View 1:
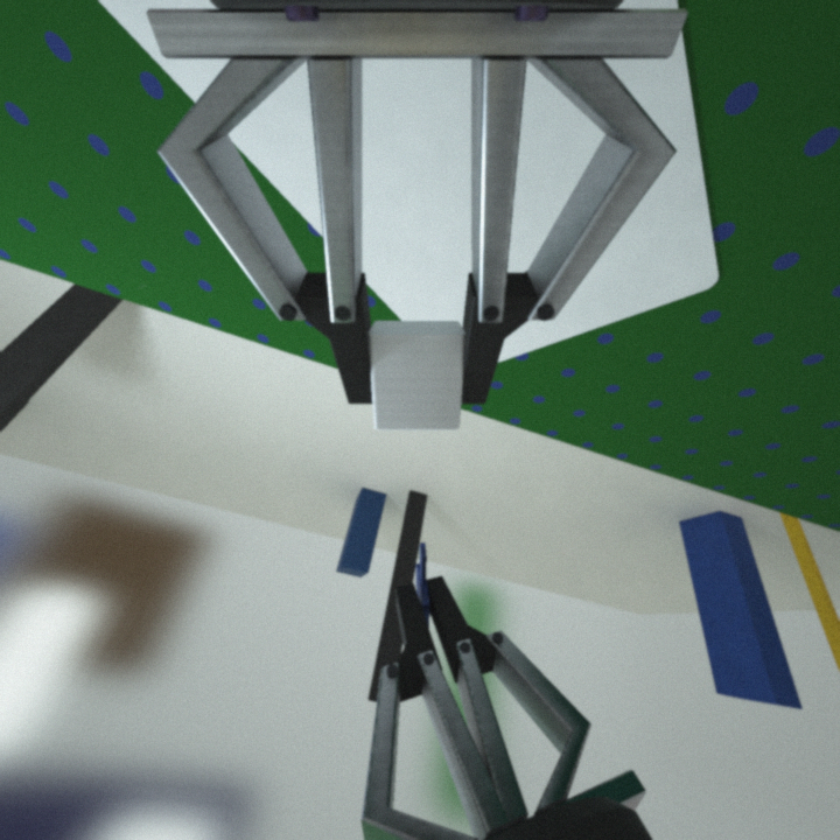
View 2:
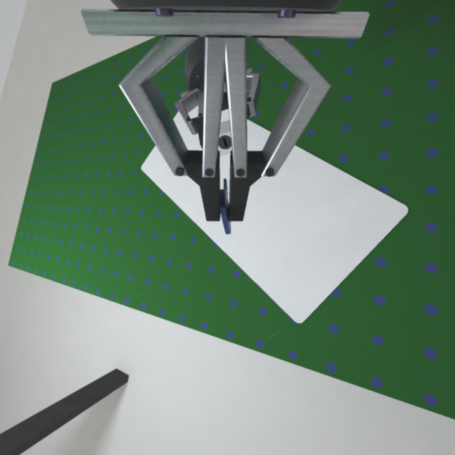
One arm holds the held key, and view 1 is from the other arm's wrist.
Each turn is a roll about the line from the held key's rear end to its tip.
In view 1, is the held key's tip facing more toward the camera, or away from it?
Toward

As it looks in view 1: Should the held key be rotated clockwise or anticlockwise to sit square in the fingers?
Anticlockwise
